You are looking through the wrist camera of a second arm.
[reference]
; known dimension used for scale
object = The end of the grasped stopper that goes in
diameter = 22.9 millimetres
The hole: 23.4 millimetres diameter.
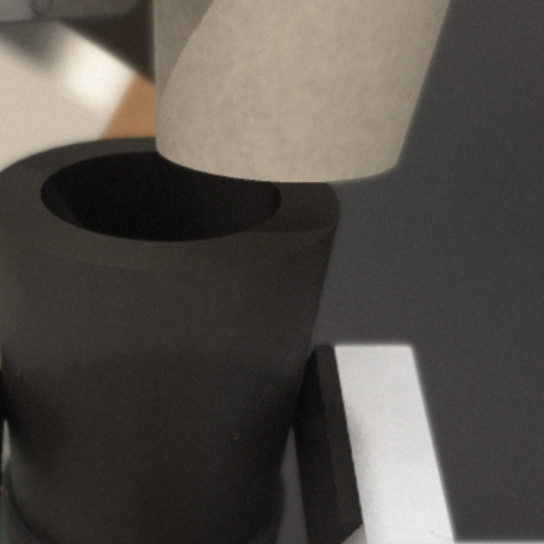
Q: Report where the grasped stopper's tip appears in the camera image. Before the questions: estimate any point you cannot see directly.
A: (273, 148)
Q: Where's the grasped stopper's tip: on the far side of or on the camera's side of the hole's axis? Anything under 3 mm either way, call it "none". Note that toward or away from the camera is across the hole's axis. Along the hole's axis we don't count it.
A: camera's side
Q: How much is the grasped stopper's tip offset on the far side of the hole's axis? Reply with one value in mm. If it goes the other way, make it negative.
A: -5.1
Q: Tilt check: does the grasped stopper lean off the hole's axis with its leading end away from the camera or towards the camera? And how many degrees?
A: towards, 4°
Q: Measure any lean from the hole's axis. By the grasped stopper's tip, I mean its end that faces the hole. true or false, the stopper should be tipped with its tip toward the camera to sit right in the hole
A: false
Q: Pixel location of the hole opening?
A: (159, 190)
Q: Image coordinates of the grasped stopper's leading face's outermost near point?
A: (279, 181)
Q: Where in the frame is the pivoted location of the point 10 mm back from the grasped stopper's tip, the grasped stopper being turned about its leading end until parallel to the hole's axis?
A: (295, 12)
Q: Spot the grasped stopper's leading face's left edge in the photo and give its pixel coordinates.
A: (156, 143)
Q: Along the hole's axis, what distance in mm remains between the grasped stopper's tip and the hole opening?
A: 6.1 mm
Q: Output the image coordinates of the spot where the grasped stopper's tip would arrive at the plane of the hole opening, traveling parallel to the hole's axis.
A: (262, 218)
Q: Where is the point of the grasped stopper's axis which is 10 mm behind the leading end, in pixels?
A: (293, 11)
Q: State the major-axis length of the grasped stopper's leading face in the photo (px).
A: 242 px
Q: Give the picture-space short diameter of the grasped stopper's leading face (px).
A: 58 px
